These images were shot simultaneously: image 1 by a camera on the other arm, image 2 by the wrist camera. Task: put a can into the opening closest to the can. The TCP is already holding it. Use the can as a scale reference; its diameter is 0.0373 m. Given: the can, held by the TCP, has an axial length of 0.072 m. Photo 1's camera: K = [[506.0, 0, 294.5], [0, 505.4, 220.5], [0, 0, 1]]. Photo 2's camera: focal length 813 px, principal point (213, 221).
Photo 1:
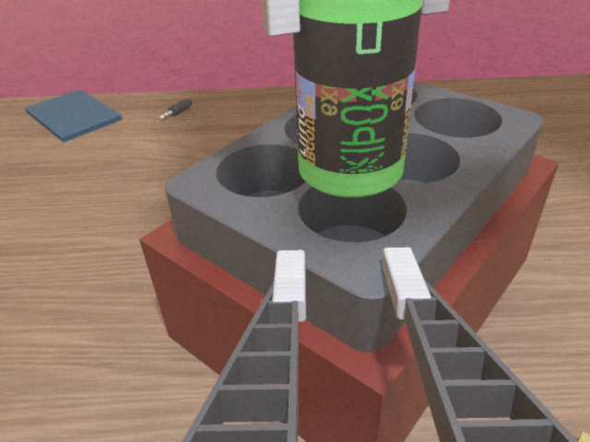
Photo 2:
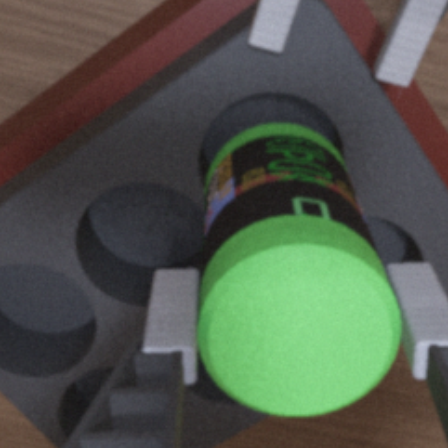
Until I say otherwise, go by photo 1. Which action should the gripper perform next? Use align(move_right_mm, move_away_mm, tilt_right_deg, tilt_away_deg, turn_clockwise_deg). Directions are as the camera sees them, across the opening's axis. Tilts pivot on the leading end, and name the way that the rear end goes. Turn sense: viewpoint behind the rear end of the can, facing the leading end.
align(1.0, -0.8, 0, 0, 0)
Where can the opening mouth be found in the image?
(351, 206)
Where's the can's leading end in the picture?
(350, 170)
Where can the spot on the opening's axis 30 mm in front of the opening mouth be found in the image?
(354, 137)
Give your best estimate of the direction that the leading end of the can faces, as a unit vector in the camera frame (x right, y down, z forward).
[0.04, 0.78, 0.63]
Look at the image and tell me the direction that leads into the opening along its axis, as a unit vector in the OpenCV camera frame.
[0.04, 0.78, 0.63]
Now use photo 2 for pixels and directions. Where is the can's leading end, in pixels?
(276, 188)
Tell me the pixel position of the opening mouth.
(271, 163)
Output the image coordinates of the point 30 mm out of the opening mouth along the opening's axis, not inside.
(277, 206)
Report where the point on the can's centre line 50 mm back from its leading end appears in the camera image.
(290, 281)
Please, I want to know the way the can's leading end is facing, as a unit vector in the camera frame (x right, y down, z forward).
[0.01, -0.42, 0.91]
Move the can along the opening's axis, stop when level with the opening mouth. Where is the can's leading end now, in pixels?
(273, 167)
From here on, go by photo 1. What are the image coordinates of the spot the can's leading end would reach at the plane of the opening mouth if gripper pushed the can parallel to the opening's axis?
(349, 205)
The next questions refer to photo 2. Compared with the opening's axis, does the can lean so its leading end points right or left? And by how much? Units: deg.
0 degrees
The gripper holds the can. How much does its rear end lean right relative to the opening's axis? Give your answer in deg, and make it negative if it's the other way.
0
